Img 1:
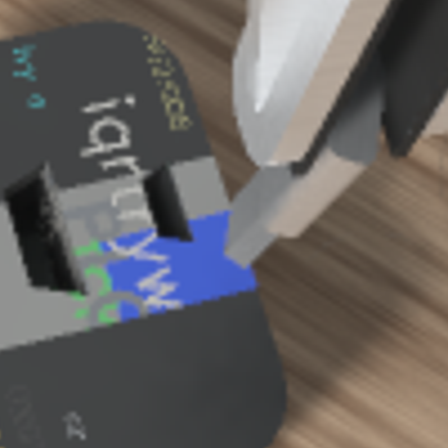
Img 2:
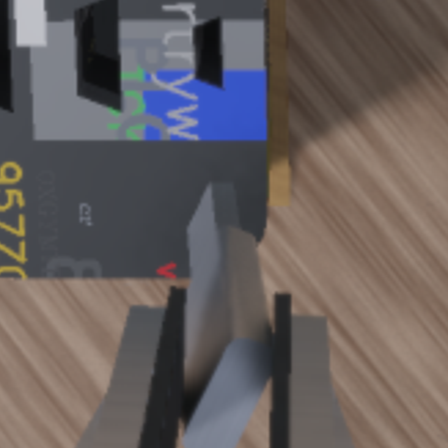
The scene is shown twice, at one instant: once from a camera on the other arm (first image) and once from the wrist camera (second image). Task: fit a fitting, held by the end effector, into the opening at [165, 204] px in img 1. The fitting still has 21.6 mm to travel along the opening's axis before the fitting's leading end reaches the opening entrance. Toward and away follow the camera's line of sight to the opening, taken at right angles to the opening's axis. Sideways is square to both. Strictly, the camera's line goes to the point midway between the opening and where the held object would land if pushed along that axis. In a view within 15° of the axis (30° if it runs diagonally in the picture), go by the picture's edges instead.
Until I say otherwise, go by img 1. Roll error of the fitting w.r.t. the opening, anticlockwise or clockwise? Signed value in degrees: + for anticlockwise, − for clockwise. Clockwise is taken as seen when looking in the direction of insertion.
-27.1
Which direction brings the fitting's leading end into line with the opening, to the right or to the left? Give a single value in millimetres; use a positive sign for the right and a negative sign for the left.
-9.5
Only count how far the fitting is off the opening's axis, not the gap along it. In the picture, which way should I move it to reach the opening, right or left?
left
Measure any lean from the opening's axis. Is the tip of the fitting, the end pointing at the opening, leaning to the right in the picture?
No
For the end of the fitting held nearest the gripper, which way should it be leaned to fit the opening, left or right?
left
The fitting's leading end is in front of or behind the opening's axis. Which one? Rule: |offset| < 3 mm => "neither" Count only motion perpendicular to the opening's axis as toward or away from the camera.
In front
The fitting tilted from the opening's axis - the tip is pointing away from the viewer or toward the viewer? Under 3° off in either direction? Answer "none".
Toward
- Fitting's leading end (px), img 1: (238, 231)
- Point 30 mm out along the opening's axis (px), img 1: (212, 114)
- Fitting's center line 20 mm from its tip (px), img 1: (300, 164)
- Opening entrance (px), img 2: (208, 52)
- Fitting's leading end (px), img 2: (208, 208)
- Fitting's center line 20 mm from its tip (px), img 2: (218, 302)
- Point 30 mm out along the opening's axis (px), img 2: (190, 154)
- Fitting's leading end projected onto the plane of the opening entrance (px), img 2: (218, 129)
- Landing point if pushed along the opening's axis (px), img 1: (201, 288)
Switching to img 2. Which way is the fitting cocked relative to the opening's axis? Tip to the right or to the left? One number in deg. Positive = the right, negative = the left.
-7.7
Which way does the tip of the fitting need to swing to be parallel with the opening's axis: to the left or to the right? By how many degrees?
7.7° right
